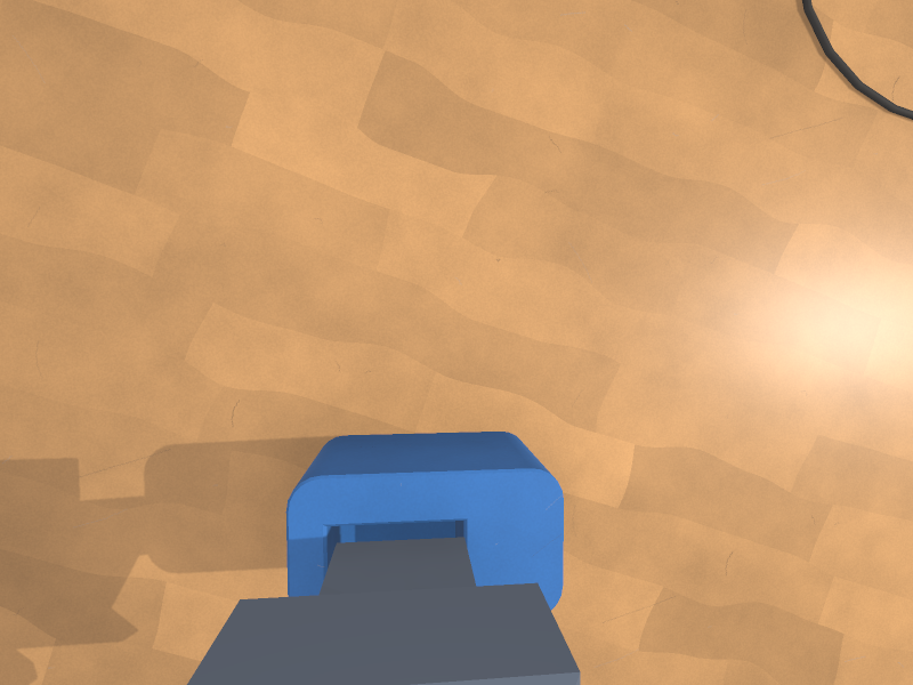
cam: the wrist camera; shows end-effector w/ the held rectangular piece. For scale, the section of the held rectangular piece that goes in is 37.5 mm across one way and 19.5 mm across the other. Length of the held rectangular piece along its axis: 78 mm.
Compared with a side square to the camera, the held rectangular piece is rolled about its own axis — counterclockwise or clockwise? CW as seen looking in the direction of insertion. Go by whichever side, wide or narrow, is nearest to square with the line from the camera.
Counterclockwise
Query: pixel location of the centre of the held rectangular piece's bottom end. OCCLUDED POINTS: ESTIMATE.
(401,572)
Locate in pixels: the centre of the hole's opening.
(396,562)
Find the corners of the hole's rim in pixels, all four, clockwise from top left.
(326,527), (464,521), (464,596), (327,604)
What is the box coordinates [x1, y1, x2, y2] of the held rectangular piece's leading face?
[336, 537, 464, 608]
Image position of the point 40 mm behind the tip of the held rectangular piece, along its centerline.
(397,672)
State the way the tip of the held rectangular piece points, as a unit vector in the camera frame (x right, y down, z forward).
[-0.09, -0.04, 0.99]
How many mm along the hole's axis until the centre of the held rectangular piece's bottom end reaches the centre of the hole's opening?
5.0 mm
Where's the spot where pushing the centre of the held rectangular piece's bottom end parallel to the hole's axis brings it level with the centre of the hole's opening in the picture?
(402,563)
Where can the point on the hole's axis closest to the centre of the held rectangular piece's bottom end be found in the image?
(396,571)
